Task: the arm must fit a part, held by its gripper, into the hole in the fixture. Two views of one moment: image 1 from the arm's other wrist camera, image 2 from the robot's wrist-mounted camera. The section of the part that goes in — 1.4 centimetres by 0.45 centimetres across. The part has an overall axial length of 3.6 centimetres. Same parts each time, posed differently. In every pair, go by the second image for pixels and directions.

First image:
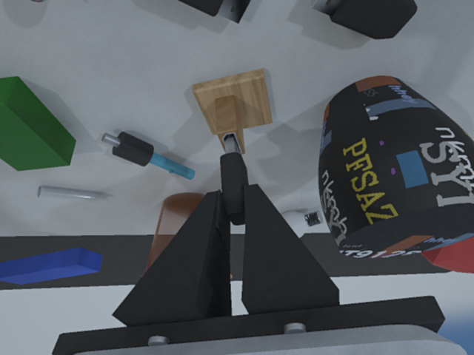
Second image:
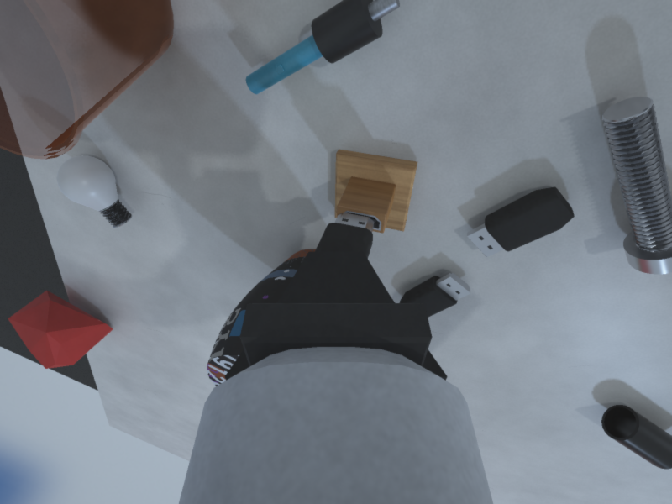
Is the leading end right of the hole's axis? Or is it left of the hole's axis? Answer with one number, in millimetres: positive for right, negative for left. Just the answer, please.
-1.6

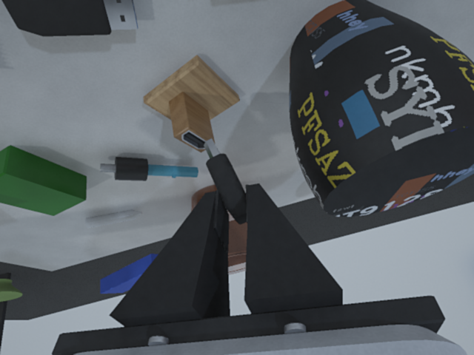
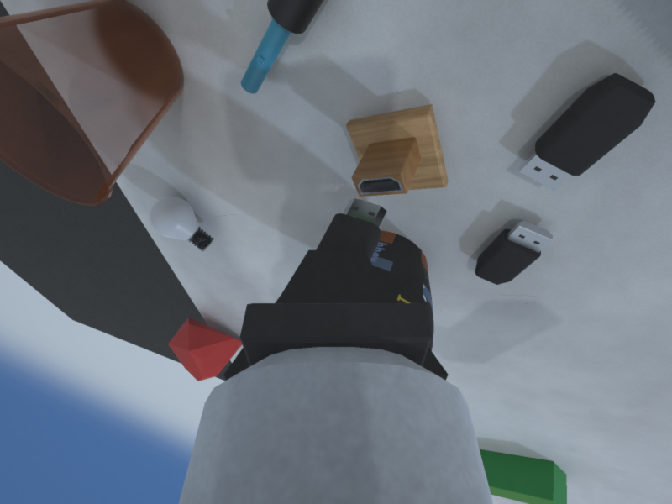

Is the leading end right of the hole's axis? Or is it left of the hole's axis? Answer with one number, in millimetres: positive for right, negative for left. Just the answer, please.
-0.4

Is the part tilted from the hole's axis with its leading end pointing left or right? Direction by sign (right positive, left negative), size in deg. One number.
2

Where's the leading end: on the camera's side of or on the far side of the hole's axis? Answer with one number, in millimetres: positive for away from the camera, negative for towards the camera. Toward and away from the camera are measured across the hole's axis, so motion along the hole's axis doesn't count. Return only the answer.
6.4
